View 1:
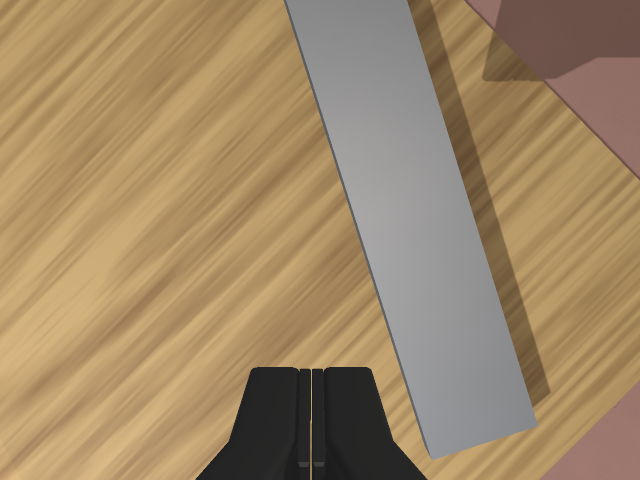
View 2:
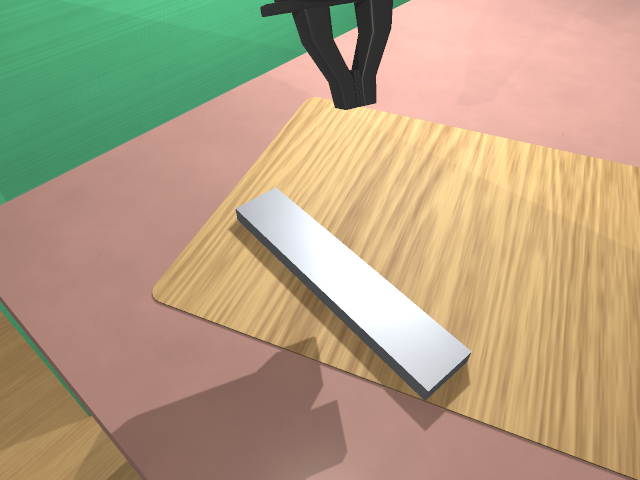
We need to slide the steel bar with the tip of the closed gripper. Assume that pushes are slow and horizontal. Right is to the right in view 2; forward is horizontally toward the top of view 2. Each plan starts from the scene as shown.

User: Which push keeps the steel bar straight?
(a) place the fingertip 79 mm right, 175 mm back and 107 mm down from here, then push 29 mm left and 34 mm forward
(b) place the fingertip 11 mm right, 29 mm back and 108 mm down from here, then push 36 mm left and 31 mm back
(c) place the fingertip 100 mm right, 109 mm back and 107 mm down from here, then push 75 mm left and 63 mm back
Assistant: (a)
